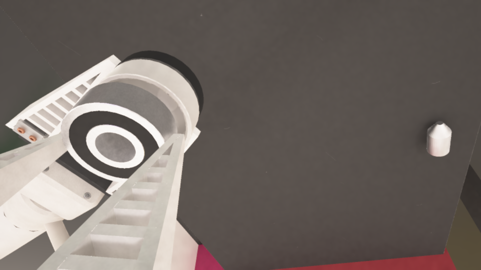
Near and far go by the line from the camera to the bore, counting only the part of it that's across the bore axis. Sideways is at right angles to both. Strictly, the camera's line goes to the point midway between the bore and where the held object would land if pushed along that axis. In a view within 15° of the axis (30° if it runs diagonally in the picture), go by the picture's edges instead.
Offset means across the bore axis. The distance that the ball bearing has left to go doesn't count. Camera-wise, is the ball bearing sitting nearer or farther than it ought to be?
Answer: nearer
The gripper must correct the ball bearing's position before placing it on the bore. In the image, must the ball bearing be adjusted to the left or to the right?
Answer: To the right
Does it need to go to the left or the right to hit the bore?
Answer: right
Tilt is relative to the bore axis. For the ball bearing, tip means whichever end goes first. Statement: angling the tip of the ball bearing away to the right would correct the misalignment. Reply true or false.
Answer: true
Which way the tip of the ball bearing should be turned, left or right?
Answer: It should be turned to the right.
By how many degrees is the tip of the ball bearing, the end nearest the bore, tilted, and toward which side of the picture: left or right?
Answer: 3° to the left
